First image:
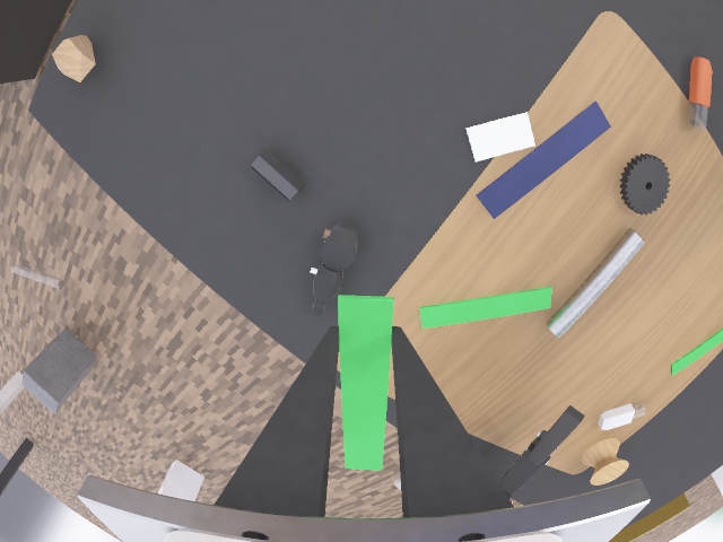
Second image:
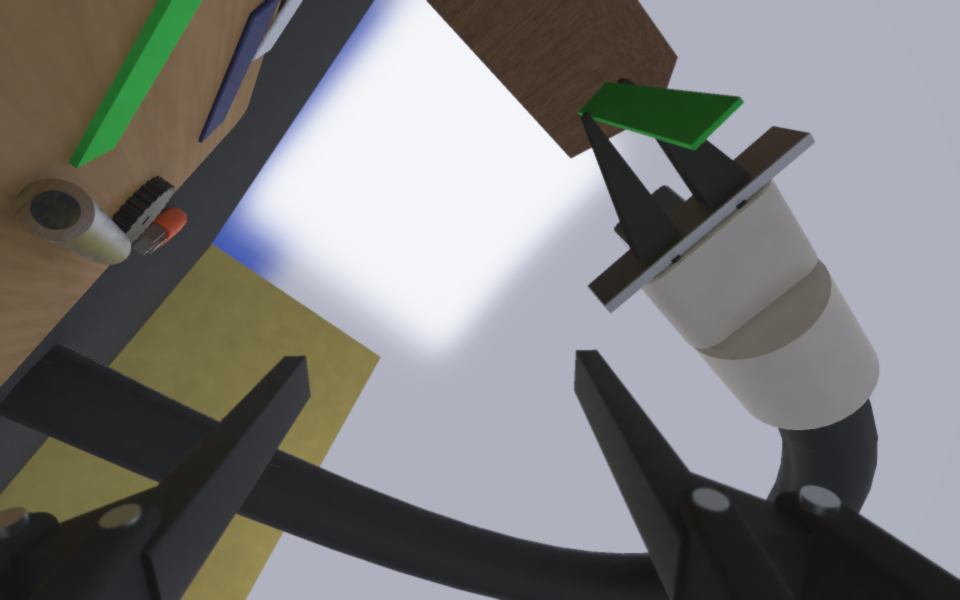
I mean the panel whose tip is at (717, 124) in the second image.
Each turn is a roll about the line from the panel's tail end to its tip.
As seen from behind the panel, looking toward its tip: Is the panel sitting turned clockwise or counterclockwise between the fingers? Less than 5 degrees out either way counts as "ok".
ok
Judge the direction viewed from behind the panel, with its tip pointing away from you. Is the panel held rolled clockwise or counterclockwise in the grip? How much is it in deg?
Clockwise, 3 degrees
